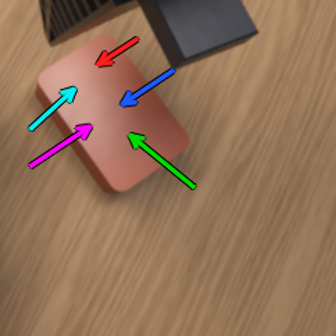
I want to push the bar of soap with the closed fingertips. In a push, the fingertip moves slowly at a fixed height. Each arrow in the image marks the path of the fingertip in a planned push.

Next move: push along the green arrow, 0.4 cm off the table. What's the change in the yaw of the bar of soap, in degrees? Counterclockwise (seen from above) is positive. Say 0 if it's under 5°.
0
